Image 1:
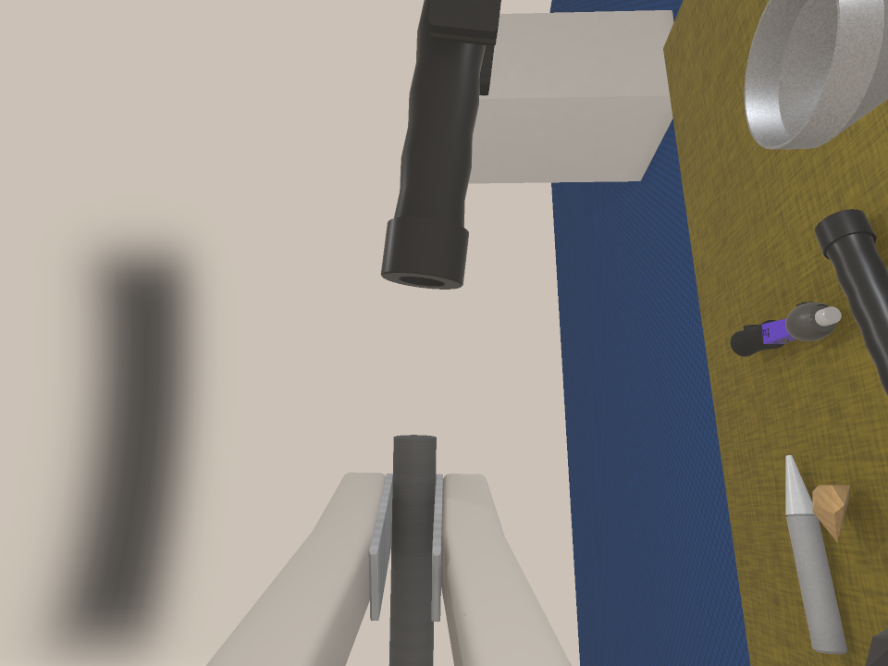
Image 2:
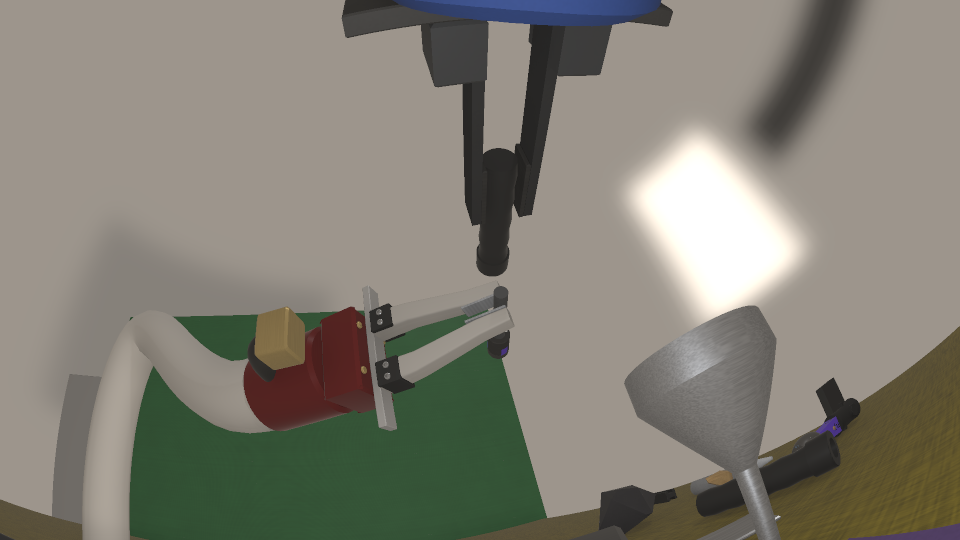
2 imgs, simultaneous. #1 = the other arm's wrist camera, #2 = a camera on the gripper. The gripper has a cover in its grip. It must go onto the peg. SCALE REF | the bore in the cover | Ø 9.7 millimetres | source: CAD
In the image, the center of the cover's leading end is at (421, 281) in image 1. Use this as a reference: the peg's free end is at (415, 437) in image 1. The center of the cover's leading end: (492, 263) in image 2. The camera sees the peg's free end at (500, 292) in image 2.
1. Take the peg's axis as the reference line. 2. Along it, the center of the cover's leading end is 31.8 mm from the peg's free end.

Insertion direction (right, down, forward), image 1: [-0.01, 1.00, -0.08]
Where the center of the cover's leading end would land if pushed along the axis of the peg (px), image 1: (419, 440)
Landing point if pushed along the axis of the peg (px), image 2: (491, 296)
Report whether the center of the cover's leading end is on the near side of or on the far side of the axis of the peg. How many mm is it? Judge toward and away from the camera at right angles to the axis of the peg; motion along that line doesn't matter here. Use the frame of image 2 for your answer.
Near side, 2.9 mm
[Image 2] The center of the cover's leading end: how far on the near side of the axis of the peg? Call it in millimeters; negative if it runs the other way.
2.9
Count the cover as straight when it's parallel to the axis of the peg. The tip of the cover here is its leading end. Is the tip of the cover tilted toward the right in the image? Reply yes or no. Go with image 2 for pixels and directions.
no
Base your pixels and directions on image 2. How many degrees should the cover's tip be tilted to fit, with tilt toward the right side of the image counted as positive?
2.0°
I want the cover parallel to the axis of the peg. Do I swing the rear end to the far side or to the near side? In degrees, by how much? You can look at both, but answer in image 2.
Far side, 5.7 degrees
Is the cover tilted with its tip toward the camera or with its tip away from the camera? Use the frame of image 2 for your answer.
It's tilted 5.7° with its tip away from the camera.
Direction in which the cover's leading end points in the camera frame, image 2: [-0.03, 0.51, 0.86]
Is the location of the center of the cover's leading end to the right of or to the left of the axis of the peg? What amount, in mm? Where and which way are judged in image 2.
Left, 5.5 mm
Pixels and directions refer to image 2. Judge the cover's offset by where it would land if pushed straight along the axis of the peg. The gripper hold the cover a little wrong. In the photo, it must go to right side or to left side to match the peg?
Right side
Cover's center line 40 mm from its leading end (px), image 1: (445, 92)
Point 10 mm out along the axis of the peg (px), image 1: (415, 389)
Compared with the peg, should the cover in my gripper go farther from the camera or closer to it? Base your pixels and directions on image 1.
It should go farther from the camera.
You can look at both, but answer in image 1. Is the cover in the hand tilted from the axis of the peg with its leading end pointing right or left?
Left
